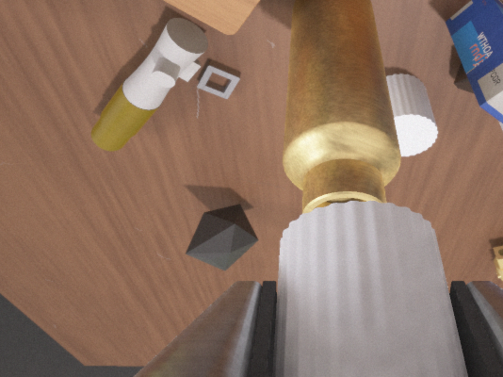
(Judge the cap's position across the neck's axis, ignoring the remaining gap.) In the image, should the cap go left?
Yes
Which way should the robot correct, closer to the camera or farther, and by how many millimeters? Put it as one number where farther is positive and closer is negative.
+27 mm
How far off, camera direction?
27 mm too close to the camera.
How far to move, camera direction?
27 mm away from the camera.
